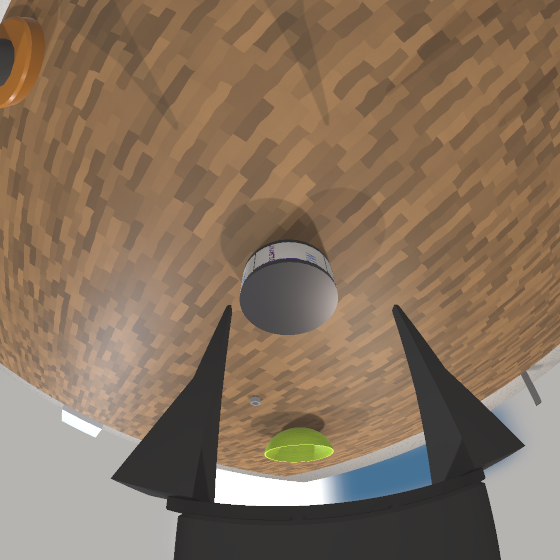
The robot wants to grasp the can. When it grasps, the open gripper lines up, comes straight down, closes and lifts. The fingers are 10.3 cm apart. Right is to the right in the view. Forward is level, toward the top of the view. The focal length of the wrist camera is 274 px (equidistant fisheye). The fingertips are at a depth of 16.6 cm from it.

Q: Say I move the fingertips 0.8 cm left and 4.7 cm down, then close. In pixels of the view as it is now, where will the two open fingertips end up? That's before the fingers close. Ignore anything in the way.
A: (229, 264) and (364, 265)

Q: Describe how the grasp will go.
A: The fingers miss it, and close on air.
